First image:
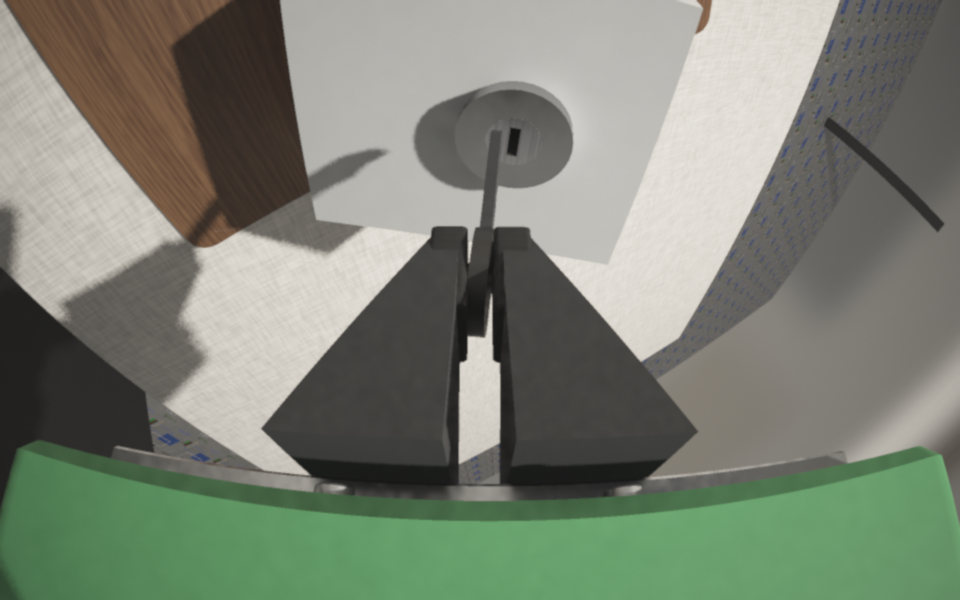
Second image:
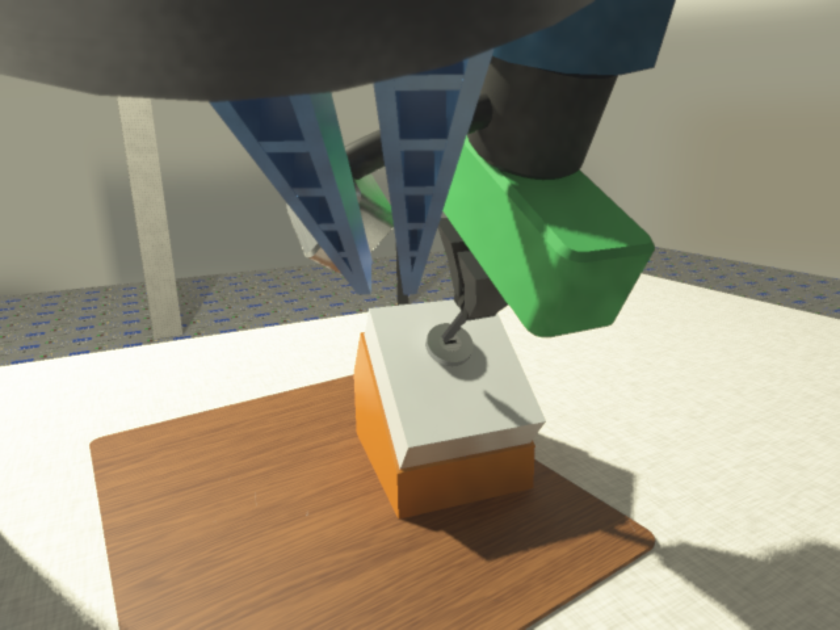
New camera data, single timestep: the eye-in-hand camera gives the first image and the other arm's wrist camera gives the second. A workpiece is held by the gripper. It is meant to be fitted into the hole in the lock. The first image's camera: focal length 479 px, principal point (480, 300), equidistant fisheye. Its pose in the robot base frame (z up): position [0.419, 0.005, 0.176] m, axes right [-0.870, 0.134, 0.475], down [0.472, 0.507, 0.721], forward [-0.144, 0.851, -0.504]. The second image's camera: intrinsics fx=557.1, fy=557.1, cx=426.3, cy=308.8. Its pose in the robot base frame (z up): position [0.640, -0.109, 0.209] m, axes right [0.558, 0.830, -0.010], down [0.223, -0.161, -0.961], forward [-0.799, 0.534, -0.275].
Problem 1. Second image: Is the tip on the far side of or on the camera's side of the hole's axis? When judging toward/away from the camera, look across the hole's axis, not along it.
camera's side

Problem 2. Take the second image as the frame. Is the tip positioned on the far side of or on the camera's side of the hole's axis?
camera's side

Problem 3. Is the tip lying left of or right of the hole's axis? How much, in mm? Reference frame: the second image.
left, 3.3 mm

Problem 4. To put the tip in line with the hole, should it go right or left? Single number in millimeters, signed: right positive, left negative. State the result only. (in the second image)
3.3

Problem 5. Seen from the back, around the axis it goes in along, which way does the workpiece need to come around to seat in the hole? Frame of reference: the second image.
Clockwise

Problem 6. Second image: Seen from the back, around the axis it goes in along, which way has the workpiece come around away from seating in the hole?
Counterclockwise

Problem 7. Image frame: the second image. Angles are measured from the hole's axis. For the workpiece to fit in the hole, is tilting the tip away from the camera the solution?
Yes

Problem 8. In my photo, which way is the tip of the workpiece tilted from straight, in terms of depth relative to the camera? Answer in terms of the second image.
Toward the camera

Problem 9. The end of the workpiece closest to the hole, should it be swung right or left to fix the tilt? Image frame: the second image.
It should be swung right.

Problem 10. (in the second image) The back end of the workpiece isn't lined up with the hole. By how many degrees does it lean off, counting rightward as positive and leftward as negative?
+14°
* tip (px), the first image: (497, 133)
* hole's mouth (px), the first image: (513, 142)
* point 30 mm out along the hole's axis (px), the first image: (501, 221)
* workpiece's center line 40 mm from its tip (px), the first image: (479, 299)
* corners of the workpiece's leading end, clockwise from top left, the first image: (491, 129), (502, 130), (502, 137), (492, 136)
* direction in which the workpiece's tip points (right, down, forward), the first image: [0.10, -0.94, 0.33]
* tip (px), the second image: (444, 341)
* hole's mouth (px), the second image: (450, 342)
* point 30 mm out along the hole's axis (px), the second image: (461, 312)
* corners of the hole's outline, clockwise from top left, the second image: (443, 341), (455, 339), (457, 343), (444, 344)
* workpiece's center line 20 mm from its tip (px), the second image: (461, 319)
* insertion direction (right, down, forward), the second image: [-0.19, 0.62, 0.76]
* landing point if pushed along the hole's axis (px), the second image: (442, 348)
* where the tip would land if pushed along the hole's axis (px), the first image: (500, 116)

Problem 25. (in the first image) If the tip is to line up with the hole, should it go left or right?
right

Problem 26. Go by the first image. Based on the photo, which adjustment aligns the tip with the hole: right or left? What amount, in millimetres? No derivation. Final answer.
right, 4.2 mm
